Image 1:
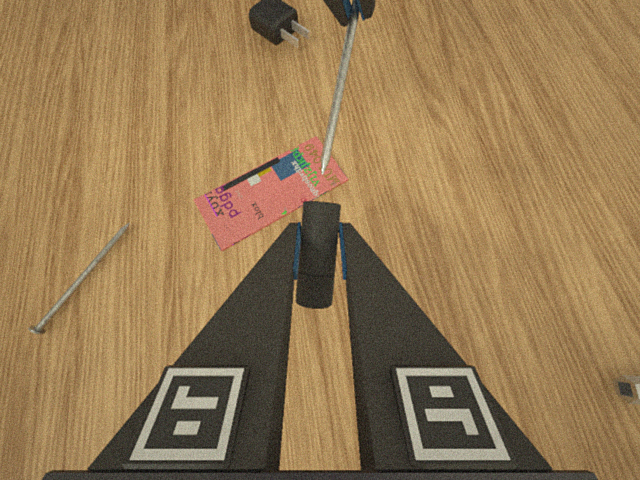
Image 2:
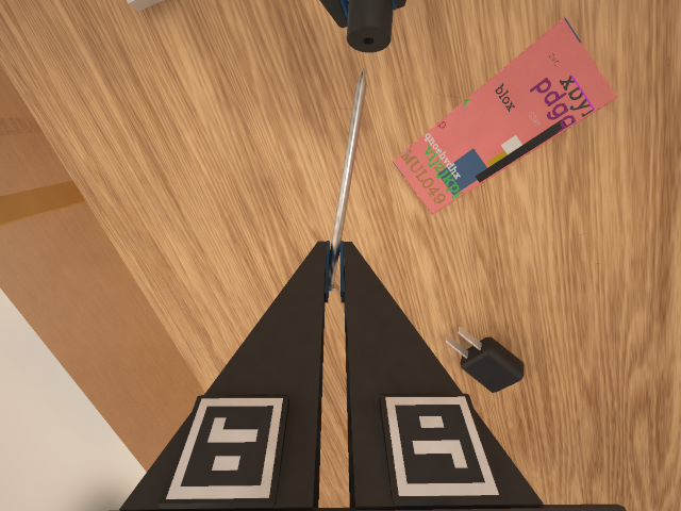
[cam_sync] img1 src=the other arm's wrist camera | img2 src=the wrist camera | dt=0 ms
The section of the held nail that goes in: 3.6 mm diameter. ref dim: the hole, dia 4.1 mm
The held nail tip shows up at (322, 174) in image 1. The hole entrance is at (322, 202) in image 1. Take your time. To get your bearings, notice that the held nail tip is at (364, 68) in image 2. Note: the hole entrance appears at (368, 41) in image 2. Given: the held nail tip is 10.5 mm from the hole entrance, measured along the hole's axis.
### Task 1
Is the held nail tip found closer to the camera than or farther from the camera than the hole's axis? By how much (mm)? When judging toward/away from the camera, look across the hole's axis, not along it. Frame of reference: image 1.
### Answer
3.7 mm closer
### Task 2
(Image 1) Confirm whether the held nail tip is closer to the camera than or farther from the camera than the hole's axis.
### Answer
Closer
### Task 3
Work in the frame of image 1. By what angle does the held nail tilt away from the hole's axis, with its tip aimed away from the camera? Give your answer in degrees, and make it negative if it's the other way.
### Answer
-1
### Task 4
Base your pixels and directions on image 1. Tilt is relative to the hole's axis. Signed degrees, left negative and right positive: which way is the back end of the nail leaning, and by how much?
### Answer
+7°
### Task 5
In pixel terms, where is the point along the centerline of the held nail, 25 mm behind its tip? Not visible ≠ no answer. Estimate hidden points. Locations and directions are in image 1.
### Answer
(335, 109)
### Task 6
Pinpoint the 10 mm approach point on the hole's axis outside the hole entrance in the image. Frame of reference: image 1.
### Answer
(324, 177)
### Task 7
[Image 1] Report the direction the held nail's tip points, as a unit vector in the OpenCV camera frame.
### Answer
[-0.20, 0.98, 0.04]
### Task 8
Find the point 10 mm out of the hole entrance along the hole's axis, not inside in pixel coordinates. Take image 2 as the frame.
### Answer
(366, 72)
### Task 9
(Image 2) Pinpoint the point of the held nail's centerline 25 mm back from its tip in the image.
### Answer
(351, 146)
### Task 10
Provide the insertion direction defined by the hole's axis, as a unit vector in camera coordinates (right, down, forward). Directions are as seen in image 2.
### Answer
[0.07, -0.99, -0.12]
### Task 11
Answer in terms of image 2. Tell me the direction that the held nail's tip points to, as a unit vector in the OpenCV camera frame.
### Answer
[0.16, -0.97, -0.19]
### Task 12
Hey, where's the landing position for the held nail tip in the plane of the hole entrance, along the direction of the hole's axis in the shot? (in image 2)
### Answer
(366, 34)
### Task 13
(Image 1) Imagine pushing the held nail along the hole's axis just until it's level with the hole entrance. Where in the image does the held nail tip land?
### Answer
(320, 202)
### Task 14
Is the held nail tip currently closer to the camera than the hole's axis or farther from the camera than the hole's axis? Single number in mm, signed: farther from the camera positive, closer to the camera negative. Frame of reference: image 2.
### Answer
-3.7
